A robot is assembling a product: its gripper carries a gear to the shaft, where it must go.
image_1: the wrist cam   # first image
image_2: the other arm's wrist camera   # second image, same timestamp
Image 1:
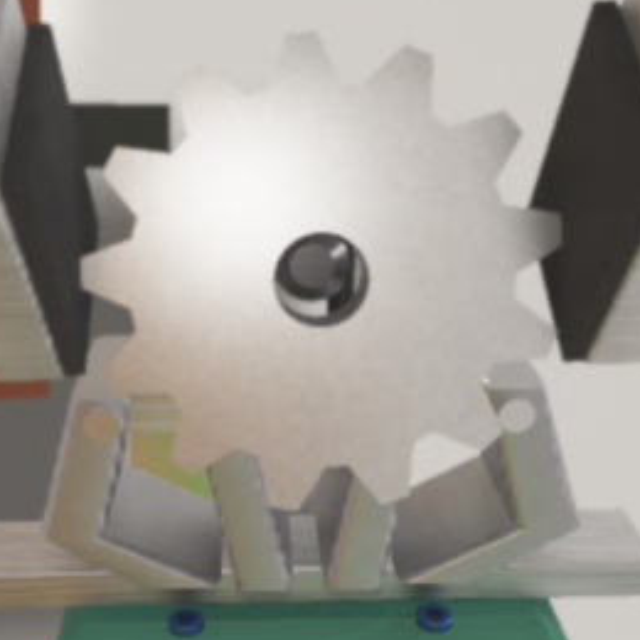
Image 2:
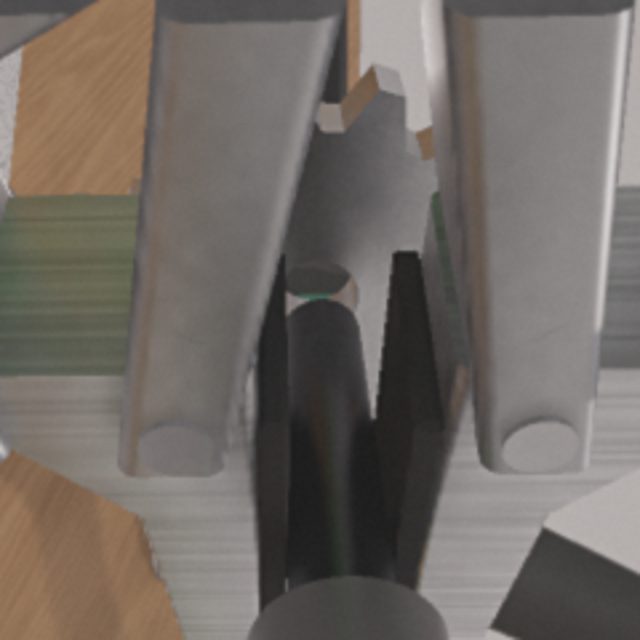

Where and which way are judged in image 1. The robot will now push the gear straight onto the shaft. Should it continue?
Yes. It's lined up and straight, so slide it straight on.
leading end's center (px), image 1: [315, 271]
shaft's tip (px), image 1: [312, 266]
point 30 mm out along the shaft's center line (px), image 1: [336, 303]
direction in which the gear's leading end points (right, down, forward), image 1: [0.03, -0.14, 0.99]
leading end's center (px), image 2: [317, 298]
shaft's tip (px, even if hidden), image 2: [319, 326]
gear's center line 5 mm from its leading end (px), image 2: [315, 276]
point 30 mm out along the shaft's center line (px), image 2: [309, 203]
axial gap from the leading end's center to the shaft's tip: 0.006 m
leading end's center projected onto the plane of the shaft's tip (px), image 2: [319, 326]
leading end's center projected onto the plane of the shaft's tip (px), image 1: [312, 266]
